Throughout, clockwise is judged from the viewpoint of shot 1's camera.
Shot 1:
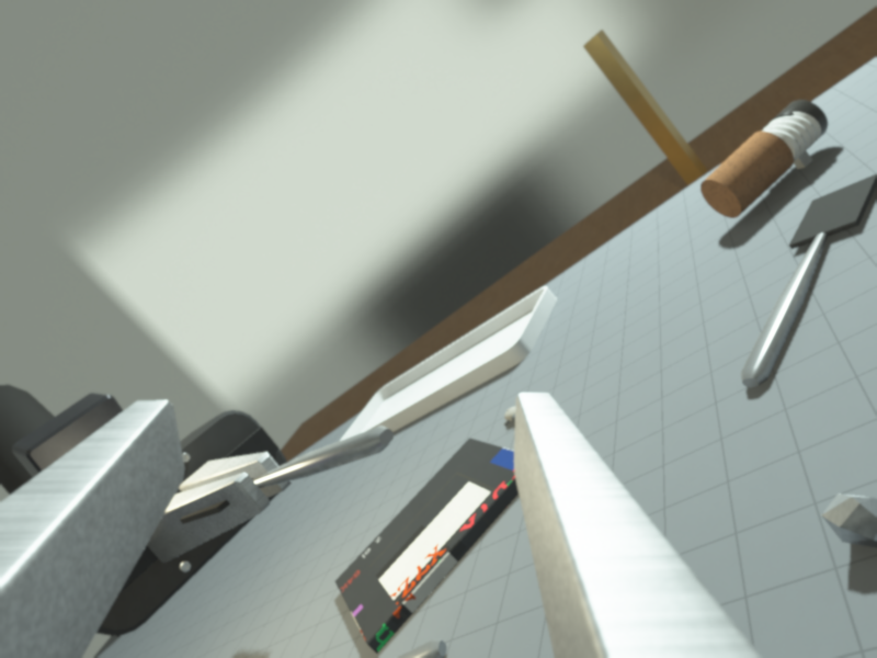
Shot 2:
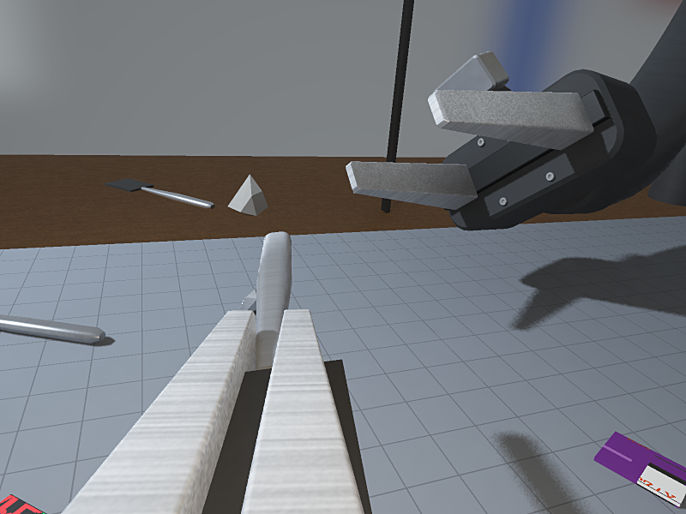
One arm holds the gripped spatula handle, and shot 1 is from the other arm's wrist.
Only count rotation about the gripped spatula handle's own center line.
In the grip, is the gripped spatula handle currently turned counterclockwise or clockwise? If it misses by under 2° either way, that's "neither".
Clockwise
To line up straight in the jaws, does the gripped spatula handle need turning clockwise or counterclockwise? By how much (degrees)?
4° counterclockwise
